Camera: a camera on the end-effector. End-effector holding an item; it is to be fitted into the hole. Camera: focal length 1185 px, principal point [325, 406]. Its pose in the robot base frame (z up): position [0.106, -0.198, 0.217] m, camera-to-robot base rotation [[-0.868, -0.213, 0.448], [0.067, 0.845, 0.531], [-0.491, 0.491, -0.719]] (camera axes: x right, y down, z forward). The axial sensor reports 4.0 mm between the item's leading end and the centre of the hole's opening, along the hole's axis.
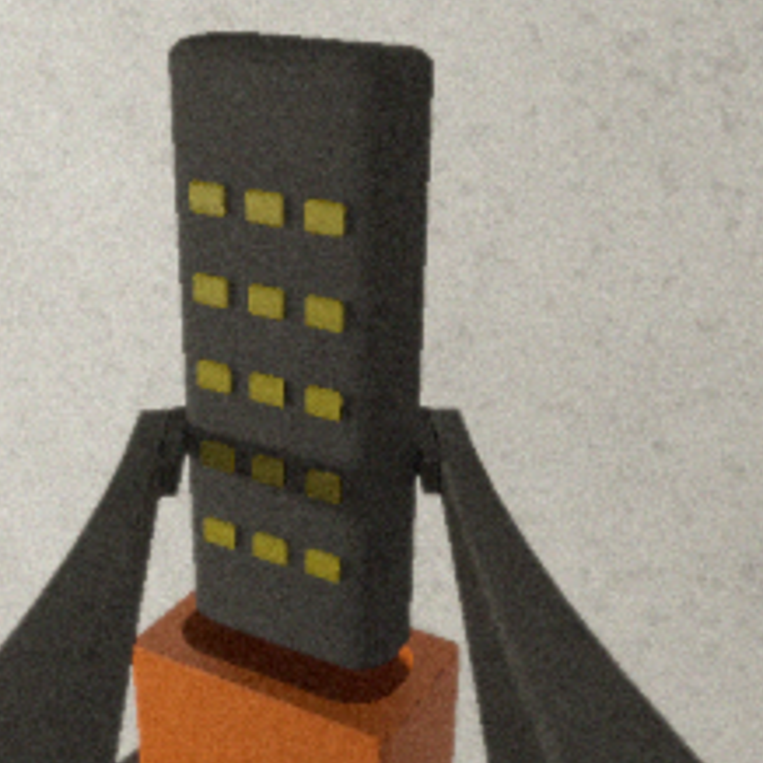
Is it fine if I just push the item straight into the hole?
Yes. It's lined up and straight, so guide it straight in.
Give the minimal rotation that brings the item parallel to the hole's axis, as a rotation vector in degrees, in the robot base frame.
[0, 0, 0]
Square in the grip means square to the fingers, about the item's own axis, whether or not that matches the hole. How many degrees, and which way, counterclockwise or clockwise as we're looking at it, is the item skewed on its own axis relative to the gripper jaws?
31 degrees clockwise
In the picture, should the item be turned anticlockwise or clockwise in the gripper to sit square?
anticlockwise
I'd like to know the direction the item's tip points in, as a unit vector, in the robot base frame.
[0.00, 0.99, 0.15]
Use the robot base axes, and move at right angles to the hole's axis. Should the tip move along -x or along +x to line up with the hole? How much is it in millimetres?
+x, 1 mm
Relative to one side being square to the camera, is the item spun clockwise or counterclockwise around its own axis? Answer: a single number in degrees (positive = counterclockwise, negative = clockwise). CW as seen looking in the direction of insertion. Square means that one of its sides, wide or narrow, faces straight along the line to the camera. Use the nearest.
-31
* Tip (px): [301, 622]
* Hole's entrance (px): [295, 643]
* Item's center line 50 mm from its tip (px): [299, 306]
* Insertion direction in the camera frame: [0.00, 0.91, 0.42]
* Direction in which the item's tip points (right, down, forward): [0.00, 0.91, 0.42]
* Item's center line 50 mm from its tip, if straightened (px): [299, 306]
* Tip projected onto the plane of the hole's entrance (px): [301, 644]
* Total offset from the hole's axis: 1 mm
